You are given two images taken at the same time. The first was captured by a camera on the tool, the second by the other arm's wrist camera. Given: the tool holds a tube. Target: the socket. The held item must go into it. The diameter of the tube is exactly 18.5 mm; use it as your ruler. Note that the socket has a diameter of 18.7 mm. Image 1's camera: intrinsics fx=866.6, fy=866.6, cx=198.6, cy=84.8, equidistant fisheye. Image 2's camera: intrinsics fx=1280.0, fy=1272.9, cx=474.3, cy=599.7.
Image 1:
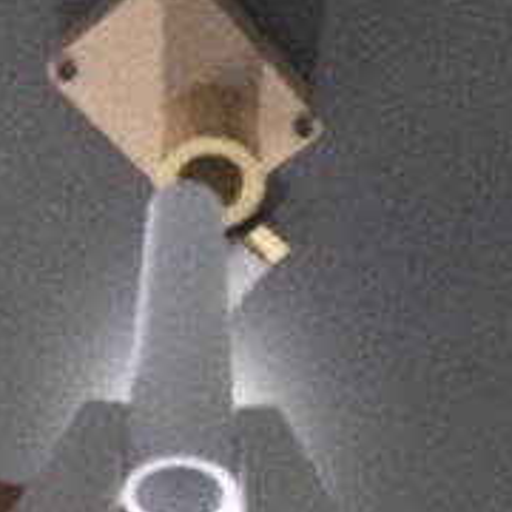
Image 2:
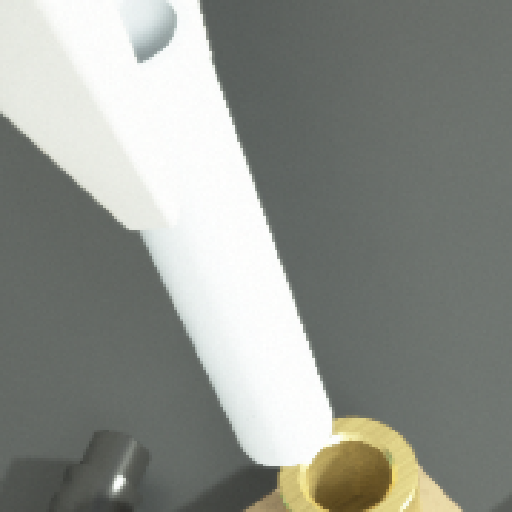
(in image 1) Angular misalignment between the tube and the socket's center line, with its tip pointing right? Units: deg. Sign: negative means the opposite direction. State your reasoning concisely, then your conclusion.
Tip at [186, 214]
50 mm back along its center line: [183, 338]
If it were straight, that would be at [180, 352]
The difference has a component of 2.3 px right
At about 5.14 px/mm, that's 2.3 / 5.14 = 0.4 mm
Its tail end leans asin(0.4 / 50) = 0° that way
Answer: 0
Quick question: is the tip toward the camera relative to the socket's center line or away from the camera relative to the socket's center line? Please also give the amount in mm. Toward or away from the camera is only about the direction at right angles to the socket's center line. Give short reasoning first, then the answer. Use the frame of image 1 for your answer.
Image 1: tip at [186, 214], socket at [210, 184]
Image 2: tip at [285, 426], socket at [348, 474]
Let g be the gap along the axis, d the offset away from image 1's camera, and s the offset to the right in image 1
s ≈ -6.4 mm
In image 1 it looks 7.2 mm out along the axis: 0.52 g + 0.85 d + 0.02 s = 7.2
In image 2 it looks 11.4 mm out along the axis: 0.53 g - 0.21 d + 0.82 s = 11.4
Solving: g = 28.0 mm, d = -8.5 mm
Answer: toward, 8.5 mm
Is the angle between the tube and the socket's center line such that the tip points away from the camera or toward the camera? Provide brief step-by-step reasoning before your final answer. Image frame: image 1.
If it were straight, the tube would be seen about 33° from end-on
It's seen about 29° from end-on
Its tail end leans 33 - 29 = 4° toward the camera, so its tip points away from the camera
Answer: away
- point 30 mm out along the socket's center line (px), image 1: [211, 247]
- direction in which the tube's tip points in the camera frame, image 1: [0.00, -0.35, 0.94]
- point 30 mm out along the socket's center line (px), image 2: [330, 394]
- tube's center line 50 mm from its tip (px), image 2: [213, 249]
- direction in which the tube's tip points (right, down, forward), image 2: [0.09, 0.44, 0.89]
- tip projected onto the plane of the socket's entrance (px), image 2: [305, 499]
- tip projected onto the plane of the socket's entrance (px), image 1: [188, 157]
